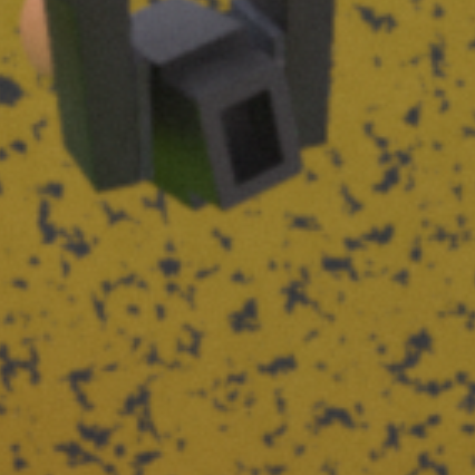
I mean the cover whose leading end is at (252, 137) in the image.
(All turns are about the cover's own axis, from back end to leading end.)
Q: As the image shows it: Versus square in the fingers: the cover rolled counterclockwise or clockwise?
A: Counterclockwise
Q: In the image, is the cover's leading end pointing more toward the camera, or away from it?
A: Toward
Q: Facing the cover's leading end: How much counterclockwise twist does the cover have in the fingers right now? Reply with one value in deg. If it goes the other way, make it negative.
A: 9
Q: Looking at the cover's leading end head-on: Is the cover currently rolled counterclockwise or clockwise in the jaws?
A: Counterclockwise
